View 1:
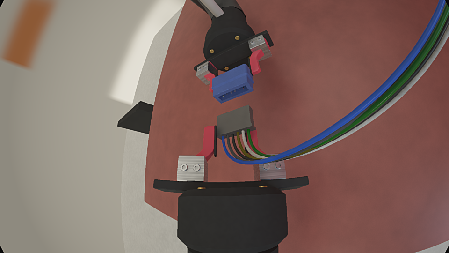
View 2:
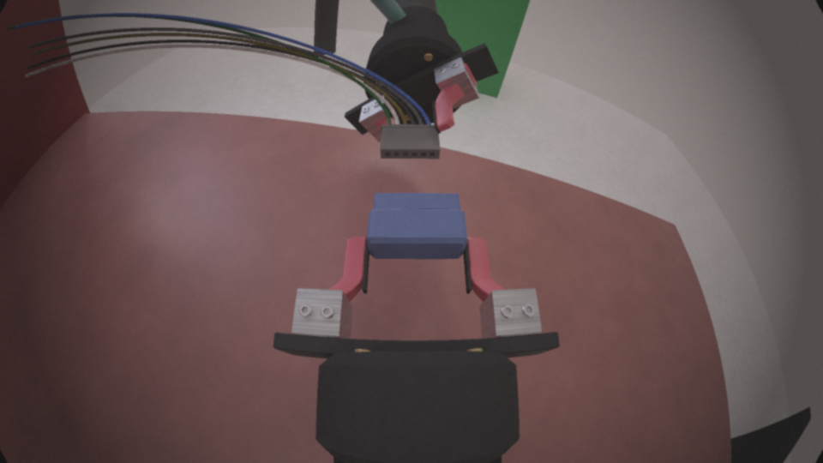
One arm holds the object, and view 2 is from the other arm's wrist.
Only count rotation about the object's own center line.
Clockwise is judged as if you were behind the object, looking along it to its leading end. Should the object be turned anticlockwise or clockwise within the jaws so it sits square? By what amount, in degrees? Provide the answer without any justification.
32° clockwise
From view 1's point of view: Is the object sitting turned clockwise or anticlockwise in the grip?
Anticlockwise
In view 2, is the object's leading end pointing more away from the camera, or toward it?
Toward
